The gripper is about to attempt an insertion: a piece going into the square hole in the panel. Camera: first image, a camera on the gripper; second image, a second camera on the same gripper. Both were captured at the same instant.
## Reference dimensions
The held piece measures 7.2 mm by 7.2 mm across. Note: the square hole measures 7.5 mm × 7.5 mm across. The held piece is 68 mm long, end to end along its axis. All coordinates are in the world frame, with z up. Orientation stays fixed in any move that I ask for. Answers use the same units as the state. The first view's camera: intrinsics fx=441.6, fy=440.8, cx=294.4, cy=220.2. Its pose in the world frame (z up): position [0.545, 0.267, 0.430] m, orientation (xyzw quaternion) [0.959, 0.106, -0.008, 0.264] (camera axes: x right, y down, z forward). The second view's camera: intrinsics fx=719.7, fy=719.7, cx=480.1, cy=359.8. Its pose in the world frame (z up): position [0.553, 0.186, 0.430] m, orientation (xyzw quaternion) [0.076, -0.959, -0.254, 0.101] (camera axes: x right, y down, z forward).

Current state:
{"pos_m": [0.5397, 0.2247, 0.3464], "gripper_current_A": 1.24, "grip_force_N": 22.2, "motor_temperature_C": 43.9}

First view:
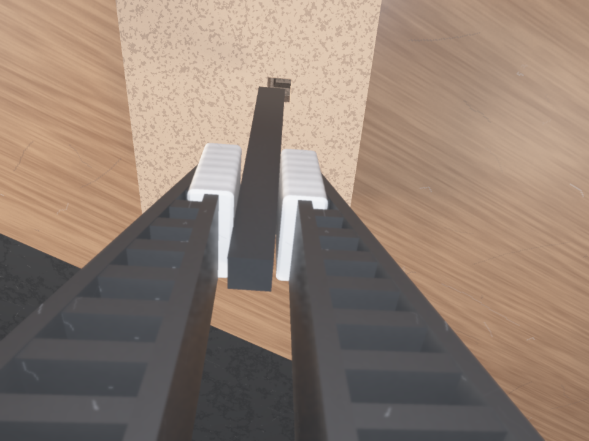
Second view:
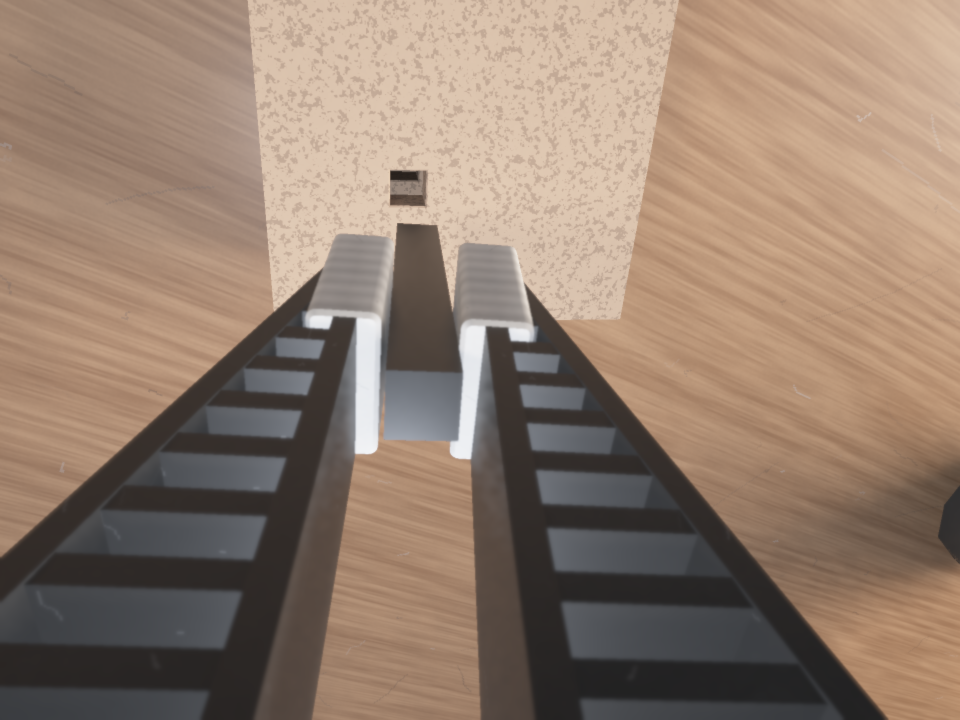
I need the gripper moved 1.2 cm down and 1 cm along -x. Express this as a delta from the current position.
[-0.0100, 0.0000, -0.0120]

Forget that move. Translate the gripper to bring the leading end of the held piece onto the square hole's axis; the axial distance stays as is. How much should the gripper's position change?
[0.0003, -0.0030, 0.0000]

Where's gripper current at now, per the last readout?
1.24 A
